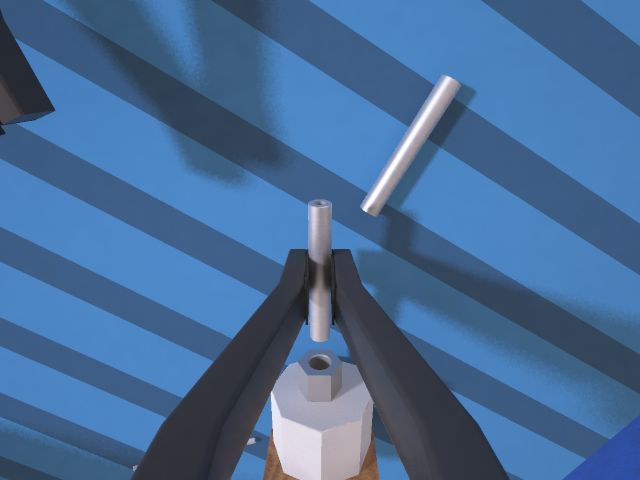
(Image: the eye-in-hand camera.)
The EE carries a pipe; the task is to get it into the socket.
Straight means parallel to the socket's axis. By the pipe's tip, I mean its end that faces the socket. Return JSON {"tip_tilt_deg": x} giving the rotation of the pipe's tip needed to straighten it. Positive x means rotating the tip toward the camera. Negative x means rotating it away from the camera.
{"tip_tilt_deg": 4.3}
